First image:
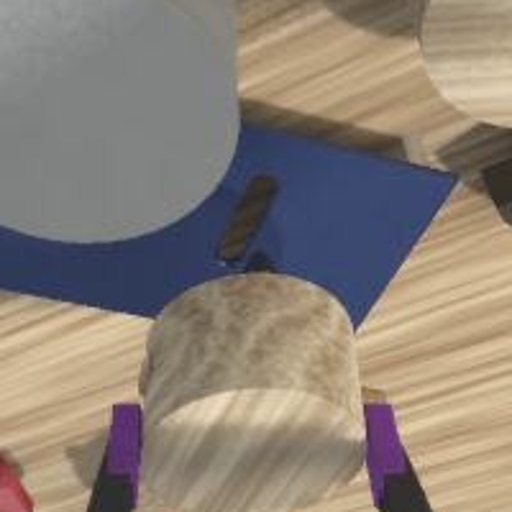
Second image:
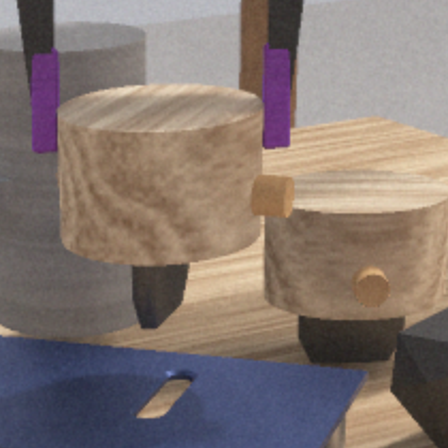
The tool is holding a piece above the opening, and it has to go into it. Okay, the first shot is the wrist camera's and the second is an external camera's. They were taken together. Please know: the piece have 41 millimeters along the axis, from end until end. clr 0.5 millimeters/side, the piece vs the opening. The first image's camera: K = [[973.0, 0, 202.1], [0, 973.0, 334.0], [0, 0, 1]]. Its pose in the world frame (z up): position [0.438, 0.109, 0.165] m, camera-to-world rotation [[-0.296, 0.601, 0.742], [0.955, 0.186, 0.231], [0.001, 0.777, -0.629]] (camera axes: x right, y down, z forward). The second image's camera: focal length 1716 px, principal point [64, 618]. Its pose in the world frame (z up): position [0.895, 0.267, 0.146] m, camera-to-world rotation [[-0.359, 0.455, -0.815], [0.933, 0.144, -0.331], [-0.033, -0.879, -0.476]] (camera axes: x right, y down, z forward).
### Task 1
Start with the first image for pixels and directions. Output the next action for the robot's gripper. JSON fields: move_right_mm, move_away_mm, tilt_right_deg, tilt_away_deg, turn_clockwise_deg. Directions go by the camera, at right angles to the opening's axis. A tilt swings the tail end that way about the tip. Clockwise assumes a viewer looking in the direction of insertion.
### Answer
{"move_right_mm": 0.5, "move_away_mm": -0.1, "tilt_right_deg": 0, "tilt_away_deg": 0, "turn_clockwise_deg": 0}
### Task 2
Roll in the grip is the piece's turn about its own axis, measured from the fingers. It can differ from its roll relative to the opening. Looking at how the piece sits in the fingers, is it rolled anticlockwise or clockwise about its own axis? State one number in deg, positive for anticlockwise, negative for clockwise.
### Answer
-17
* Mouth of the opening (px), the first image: [246, 223]
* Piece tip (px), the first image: [246, 283]
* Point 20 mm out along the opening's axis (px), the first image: [249, 294]
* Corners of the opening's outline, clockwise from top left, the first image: [253, 175], [281, 181], [239, 266], [213, 261]
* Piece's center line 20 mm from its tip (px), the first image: [249, 361]
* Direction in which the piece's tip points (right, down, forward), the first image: [0.00, -0.78, 0.63]
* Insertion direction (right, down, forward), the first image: [0.00, -0.78, 0.63]
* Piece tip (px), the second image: [161, 314]
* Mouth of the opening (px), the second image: [164, 393]
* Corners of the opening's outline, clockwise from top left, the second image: [170, 370], [197, 372], [158, 417], [129, 414]
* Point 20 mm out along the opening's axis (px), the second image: [163, 300]
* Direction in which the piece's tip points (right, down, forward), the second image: [0.03, 0.88, 0.48]
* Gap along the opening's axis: 0.0170 m
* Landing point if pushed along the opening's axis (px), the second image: [162, 393]
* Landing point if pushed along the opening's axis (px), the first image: [243, 223]
